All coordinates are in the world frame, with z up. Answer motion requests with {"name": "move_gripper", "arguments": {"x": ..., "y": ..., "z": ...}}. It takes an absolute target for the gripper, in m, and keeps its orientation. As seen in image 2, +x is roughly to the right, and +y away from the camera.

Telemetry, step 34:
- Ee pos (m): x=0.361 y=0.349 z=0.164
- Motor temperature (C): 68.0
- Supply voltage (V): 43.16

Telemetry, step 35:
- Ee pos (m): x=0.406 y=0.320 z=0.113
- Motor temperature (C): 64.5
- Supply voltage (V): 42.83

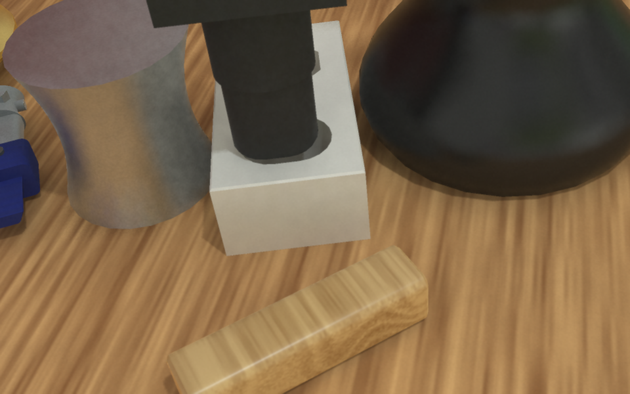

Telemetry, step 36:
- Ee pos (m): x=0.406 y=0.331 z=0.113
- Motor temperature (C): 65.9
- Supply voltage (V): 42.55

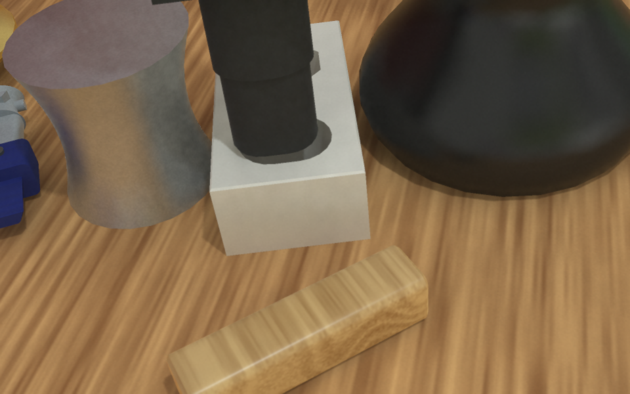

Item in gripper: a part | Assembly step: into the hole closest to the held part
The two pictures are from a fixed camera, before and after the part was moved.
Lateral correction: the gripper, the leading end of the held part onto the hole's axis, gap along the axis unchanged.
{"name": "move_gripper", "arguments": {"x": 0.409, "y": 0.331, "z": 0.113}}

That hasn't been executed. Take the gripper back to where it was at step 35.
{"name": "move_gripper", "arguments": {"x": 0.406, "y": 0.320, "z": 0.113}}
